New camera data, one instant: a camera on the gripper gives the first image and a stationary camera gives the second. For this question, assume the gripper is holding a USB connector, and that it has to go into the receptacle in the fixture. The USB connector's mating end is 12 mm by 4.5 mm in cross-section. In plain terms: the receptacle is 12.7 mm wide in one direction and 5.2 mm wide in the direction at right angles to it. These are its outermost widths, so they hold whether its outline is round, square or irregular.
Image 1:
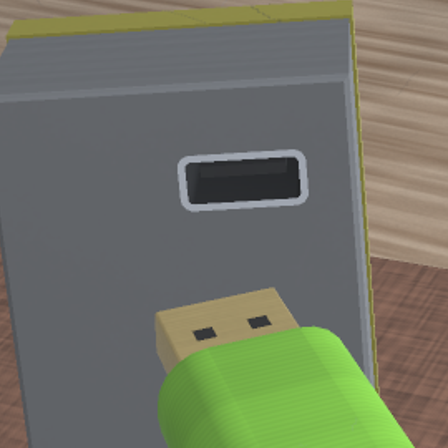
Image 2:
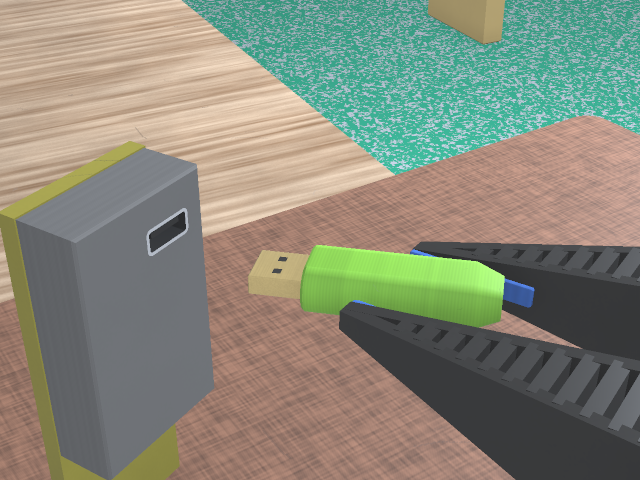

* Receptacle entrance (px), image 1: (243, 180)
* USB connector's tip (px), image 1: (215, 319)
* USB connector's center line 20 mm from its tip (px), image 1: (281, 435)
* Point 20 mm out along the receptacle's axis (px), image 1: (230, 275)
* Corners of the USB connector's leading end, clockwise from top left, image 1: (154, 311), (274, 285), (275, 326), (156, 353)
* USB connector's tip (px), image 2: (254, 271)
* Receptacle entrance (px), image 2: (167, 231)
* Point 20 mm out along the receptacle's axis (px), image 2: (237, 256)
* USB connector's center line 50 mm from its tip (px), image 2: (485, 296)
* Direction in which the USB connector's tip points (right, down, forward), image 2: [-0.98, -0.10, 0.18]
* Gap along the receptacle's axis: 25.6 mm
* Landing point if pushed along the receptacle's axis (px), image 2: (165, 238)
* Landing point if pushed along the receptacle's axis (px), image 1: (234, 191)
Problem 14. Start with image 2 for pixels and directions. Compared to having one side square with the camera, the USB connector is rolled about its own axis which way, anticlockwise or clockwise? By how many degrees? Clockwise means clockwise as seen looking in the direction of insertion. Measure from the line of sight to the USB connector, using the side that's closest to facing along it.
Anticlockwise, 31 degrees
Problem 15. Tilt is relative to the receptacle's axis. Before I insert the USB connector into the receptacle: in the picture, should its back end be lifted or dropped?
Dropped
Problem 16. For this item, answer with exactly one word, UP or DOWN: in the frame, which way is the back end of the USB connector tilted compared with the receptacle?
UP
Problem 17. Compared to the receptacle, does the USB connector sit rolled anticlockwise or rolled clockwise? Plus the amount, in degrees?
Clockwise, 3 degrees
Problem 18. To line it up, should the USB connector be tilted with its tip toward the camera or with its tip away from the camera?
Tilt it 16° with its tip away from the camera.
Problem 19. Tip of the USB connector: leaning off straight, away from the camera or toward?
Toward
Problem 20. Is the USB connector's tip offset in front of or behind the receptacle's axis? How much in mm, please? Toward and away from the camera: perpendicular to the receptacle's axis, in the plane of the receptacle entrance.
0.0 mm
